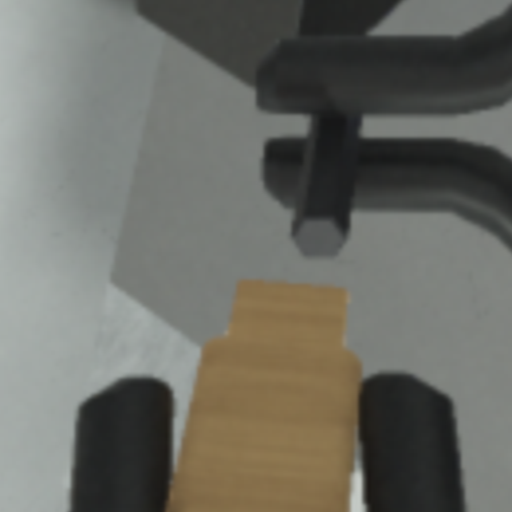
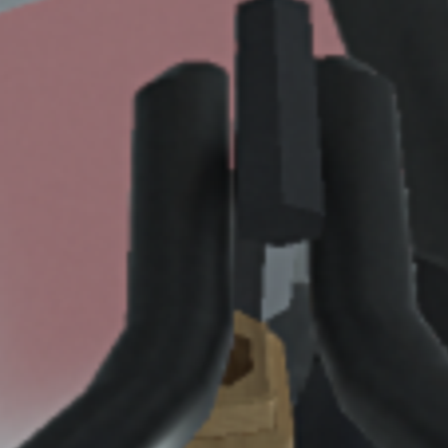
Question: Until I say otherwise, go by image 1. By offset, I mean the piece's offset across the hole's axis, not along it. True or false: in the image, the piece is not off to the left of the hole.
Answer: True
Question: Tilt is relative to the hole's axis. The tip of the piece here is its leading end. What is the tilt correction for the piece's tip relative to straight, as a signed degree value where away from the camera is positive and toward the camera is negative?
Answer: +3°
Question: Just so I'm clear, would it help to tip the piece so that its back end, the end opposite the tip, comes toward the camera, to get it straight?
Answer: Yes
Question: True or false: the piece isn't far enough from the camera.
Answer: False
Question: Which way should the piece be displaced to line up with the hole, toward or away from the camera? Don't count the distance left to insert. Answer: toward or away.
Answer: toward
